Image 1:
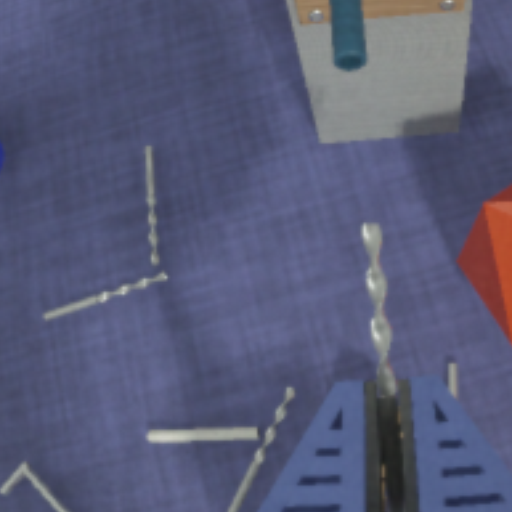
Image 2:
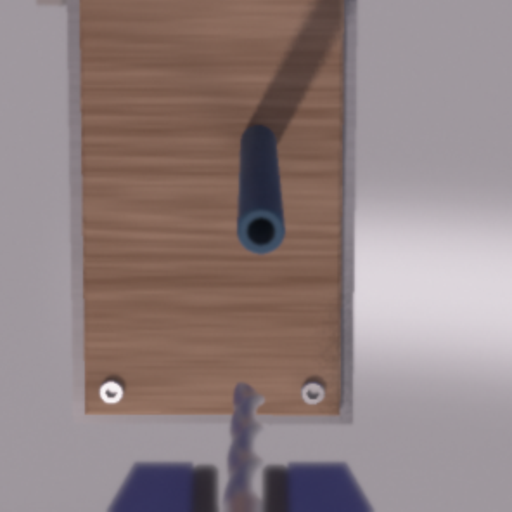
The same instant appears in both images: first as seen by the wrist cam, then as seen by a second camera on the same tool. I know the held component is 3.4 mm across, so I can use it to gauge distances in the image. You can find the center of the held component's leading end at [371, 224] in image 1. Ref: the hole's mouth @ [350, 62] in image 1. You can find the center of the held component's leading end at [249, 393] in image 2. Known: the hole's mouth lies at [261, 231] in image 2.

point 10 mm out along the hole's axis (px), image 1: [353, 104]
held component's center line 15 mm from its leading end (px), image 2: [246, 447]
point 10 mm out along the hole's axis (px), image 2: [261, 254]
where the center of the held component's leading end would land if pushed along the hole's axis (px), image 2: [249, 270]
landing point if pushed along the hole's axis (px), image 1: [356, 45]
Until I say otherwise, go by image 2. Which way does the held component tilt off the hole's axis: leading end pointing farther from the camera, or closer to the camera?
farther
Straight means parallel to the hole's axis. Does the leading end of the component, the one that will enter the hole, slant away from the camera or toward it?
away
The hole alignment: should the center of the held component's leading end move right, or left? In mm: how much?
2 mm right
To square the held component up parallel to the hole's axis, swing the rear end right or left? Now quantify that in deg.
0.8° right
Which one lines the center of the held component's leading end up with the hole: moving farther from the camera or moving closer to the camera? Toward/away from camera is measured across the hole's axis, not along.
closer
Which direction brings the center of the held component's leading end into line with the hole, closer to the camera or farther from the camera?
closer
